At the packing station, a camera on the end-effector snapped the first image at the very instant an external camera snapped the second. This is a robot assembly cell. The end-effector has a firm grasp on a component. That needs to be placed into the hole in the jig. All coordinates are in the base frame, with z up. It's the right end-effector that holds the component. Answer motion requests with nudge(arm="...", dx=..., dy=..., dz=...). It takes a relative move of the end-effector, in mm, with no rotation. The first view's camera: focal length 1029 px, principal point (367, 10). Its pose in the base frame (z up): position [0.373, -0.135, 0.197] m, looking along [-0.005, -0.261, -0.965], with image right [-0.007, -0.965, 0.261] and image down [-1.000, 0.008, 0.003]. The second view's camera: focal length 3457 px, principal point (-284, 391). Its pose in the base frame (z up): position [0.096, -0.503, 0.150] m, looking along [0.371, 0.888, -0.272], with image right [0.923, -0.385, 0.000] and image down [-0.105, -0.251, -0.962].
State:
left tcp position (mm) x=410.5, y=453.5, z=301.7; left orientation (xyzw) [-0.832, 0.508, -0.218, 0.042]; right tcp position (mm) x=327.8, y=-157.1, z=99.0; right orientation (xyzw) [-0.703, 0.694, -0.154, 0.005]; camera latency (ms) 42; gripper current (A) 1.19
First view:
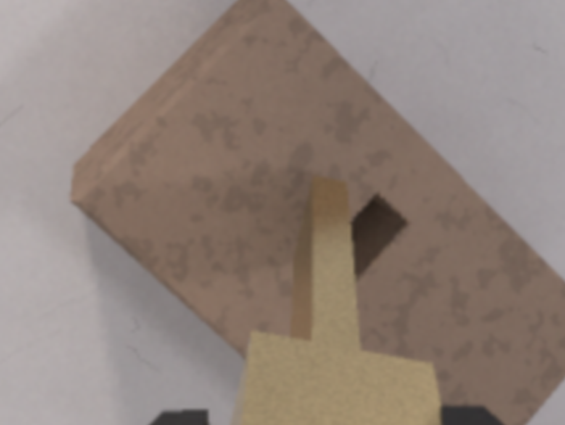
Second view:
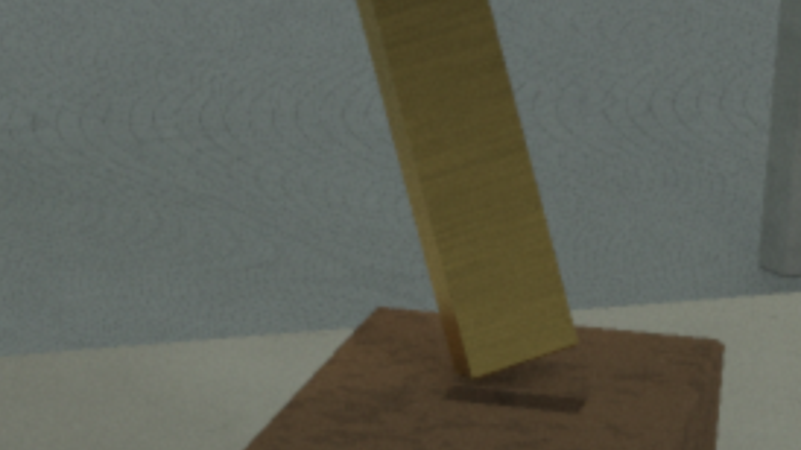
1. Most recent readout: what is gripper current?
1.19 A
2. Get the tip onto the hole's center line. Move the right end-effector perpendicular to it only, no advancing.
nudge(arm="right", dx=-5.2, dy=-6.9, dz=0.0)
